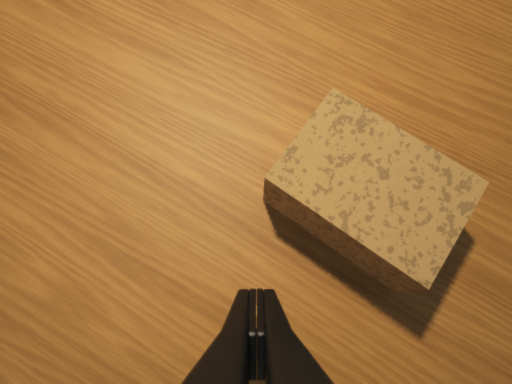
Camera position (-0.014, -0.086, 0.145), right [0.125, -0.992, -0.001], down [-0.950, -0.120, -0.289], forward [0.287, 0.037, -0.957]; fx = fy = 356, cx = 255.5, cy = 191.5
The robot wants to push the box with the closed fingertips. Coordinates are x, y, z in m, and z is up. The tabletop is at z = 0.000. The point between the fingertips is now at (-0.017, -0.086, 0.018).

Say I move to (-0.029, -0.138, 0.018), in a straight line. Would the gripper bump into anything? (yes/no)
no
